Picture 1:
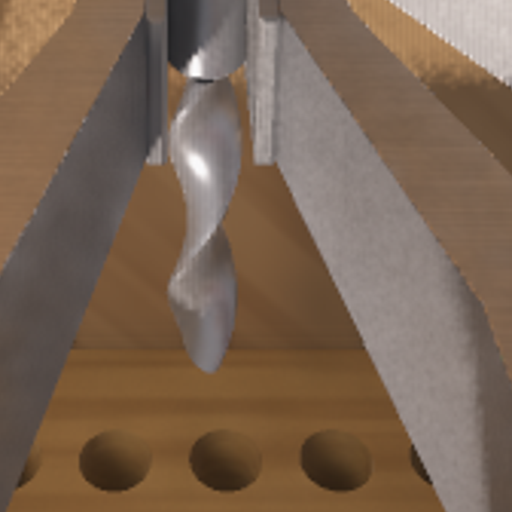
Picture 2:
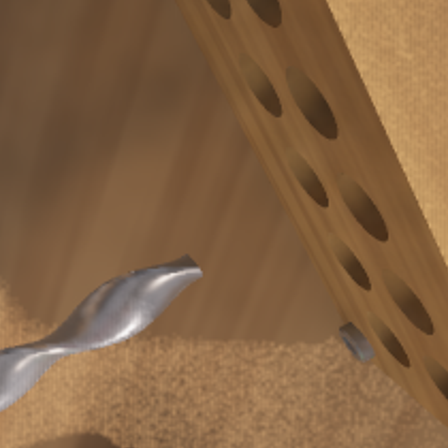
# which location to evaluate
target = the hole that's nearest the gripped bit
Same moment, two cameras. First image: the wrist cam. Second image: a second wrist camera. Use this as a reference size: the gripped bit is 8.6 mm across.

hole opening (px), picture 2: [306, 177]
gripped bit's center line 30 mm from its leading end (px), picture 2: [9, 373]
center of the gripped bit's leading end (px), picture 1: [201, 347]
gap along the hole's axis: 17.2 mm
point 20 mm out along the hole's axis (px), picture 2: [167, 260]
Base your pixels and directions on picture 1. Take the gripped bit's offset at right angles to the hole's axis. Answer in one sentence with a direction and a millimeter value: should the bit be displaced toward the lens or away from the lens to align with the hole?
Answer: It should be displaced 1.1 mm toward the lens.
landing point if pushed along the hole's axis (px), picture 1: [199, 451]
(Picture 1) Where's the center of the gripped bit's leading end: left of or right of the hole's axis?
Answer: left
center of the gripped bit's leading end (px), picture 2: [194, 265]
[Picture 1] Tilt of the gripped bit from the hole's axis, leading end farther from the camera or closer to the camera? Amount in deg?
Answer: 0 deg
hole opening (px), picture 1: [225, 459]
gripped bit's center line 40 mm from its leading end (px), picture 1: [206, 64]
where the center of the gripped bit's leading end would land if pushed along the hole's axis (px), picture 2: [312, 195]
